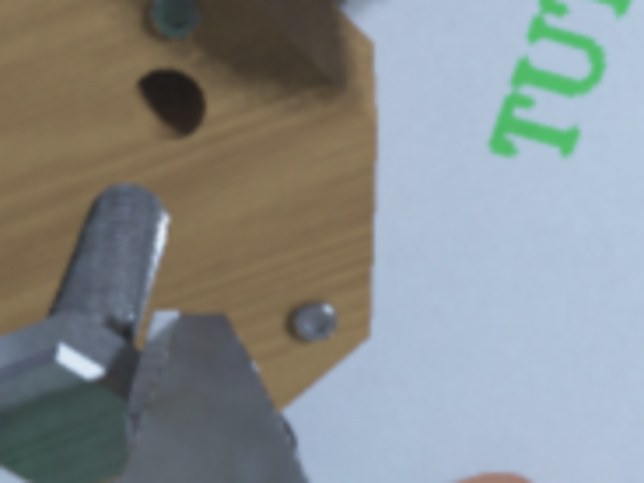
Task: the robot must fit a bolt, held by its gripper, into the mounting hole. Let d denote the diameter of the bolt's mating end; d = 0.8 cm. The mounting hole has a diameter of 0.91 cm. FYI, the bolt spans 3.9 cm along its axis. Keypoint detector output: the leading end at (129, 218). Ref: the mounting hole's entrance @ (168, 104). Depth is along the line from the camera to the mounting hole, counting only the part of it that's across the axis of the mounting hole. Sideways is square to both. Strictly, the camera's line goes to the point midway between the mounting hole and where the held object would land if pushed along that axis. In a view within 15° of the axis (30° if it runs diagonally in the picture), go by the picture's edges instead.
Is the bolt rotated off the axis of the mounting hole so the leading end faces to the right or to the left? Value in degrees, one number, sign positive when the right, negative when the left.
0.8

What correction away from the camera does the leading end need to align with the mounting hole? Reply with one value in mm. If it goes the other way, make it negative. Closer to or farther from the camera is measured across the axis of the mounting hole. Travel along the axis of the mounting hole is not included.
0.5

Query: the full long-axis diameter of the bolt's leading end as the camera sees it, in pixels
79 px

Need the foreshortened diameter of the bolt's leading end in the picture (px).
69 px

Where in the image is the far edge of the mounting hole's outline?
(158, 138)

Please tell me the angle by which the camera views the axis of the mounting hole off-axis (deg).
20.9°

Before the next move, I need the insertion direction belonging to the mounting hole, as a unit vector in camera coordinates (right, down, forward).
[-0.02, -0.54, 0.84]

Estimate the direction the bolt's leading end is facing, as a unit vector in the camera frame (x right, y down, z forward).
[-0.01, -0.54, 0.84]

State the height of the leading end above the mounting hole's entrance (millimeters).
34.4 mm

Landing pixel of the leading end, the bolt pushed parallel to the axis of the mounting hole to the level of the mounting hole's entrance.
(165, 99)
